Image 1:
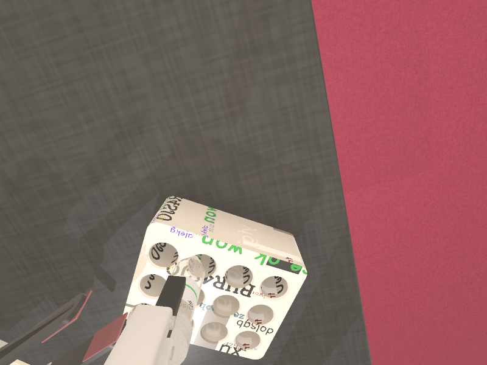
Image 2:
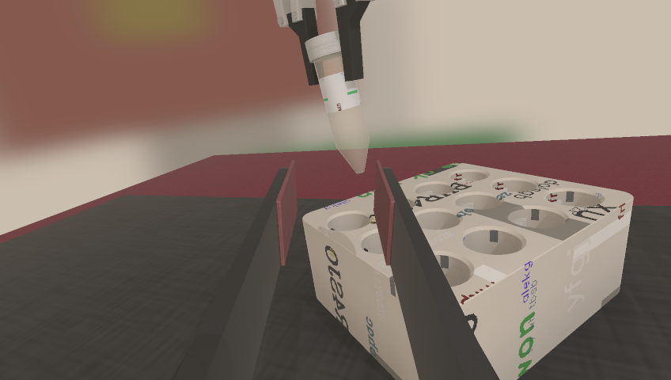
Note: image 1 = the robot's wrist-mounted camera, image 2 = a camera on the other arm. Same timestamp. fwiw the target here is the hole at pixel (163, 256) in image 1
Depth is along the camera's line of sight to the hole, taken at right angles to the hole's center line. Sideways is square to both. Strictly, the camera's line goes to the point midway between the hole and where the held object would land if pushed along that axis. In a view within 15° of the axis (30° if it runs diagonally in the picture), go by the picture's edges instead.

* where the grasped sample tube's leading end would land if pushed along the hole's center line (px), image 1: [198, 245]
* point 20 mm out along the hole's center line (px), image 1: [156, 271]
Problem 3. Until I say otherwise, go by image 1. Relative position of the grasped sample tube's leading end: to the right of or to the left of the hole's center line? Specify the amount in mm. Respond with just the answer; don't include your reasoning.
24.5 mm right
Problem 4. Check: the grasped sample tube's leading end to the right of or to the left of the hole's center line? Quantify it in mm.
24.5 mm right
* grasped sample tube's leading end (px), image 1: [194, 258]
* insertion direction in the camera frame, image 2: [0.14, 0.94, 0.32]
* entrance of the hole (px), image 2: [348, 220]
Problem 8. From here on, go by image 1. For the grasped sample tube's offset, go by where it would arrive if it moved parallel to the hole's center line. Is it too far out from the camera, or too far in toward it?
Too far in toward the camera, 20.7 mm.
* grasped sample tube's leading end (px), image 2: [360, 172]
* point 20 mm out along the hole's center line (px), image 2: [344, 187]
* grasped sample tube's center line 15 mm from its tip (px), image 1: [190, 269]
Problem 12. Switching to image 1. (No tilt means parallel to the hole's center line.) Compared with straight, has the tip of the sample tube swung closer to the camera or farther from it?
farther
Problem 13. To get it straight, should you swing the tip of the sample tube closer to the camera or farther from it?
closer
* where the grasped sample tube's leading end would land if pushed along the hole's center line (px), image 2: [363, 199]
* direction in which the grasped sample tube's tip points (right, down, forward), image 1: [0.01, -0.20, 0.98]
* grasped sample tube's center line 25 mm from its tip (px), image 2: [350, 134]
